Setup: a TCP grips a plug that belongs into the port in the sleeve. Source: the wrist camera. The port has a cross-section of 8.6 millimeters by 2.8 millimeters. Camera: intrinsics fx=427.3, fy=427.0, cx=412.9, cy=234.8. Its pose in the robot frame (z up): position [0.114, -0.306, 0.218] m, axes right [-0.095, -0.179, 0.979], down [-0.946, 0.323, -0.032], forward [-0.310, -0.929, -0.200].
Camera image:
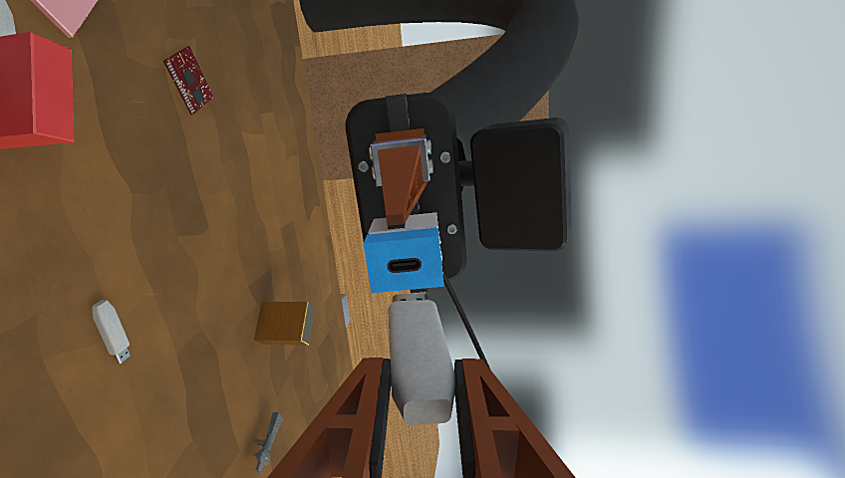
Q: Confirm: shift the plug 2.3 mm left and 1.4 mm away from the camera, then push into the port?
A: No. Tilt the plug's back end 5.9 degrees left, pivoting on its leading end. Roll it 6.4 degrees counterclockwise, as seen from its back end. Then make that move, and slide it straight in.
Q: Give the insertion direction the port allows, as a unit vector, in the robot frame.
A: [0.00, -0.99, -0.15]
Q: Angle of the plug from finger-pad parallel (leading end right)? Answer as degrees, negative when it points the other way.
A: -5.6
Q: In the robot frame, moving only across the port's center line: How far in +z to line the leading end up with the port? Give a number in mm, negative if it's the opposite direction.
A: -2.5
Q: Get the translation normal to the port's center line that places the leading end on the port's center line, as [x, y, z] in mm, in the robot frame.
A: [-0.9, 0.4, -2.5]
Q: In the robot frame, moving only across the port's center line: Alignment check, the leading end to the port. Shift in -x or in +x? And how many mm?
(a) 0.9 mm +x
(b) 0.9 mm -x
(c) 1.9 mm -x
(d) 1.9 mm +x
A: b
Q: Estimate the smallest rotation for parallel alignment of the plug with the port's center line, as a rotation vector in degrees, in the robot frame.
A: [-6, 0, 0]
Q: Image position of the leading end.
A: (410, 298)
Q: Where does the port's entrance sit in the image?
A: (404, 265)
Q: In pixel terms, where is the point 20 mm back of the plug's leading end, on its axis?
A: (417, 346)
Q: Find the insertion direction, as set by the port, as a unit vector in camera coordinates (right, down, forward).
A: [0.03, -0.31, 0.95]
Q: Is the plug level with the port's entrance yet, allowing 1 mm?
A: No
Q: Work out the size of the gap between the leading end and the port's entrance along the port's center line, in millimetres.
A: 22.6
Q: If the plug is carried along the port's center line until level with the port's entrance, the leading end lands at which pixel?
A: (412, 261)
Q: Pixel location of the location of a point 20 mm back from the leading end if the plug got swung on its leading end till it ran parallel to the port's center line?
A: (406, 347)
